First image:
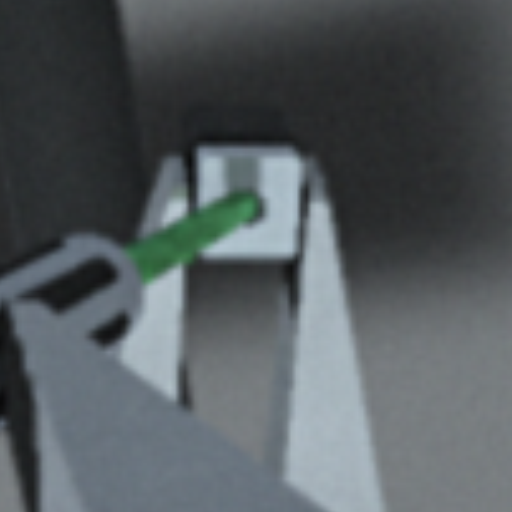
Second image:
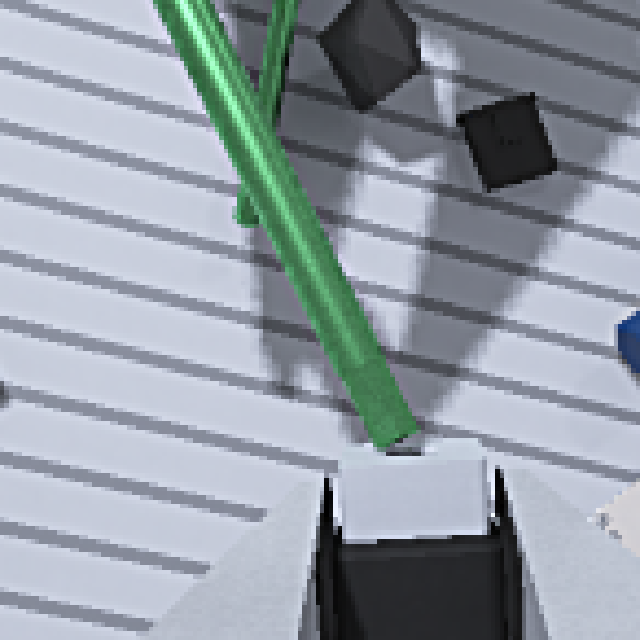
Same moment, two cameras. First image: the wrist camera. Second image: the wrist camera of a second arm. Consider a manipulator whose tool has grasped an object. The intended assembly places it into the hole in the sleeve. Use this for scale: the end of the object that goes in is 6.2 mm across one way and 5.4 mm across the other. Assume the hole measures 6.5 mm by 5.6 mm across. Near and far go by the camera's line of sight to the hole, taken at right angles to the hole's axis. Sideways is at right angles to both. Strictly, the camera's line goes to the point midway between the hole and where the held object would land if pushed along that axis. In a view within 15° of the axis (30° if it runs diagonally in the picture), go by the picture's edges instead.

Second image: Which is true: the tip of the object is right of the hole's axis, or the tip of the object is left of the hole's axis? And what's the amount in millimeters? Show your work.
Leading end at [398, 441], hole at [412, 451]
Gap along the axis ≈ 1.2 mm
Pushed straight in, it lands at [398, 451]
Its miss has a component of 13.2 px left
Scale that way ≈ 8.46 px/mm
Offset = 13.2 / 8.46 = 1.6 mm
=> left, 1.6 mm
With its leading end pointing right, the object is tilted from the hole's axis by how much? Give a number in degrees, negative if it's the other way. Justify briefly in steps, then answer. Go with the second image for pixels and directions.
Leading end at [398, 441]
50 mm back along its center line: [209, 56]
If it were straight, that would be at [373, 6]
The difference has a component of 170.0 px left
At about 8.74 px/mm, that's 170.0 / 8.74 = 19.5 mm
Its back end leans asin(19.5 / 50) = 23° that way, so its leading end points right
=> 23
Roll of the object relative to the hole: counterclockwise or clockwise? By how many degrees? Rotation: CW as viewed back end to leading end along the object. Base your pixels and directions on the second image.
Unclear from this view: somewhere between 4° clockwise and 31° counterclockwise. A closer look or another angle would help.
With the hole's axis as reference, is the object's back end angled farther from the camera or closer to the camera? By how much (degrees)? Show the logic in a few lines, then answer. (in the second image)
If it were straight, the object would be seen about 82° from end-on
It's seen about 88° from end-on
Its back end leans 88 - 82 = 6° farther from the camera, so its leading end points closer to the camera
=> farther, 6°
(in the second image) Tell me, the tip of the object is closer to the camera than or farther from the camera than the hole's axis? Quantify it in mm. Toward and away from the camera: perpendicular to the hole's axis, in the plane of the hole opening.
farther, 0.6 mm
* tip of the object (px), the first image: [241, 206]
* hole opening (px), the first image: [249, 207]
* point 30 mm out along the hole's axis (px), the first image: [271, 262]
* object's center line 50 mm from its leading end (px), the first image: [137, 265]
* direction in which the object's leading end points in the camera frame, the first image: [0.48, -0.19, 0.86]
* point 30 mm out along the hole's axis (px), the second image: [397, 194]
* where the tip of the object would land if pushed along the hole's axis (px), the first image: [240, 204]
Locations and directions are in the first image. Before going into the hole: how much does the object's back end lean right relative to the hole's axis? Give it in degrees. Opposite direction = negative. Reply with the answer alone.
-19
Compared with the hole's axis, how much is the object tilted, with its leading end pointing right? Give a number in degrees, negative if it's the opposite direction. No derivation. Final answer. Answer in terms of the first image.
19
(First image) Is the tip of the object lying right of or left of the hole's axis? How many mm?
left, 1.2 mm
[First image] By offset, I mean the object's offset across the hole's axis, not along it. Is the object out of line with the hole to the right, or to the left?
left
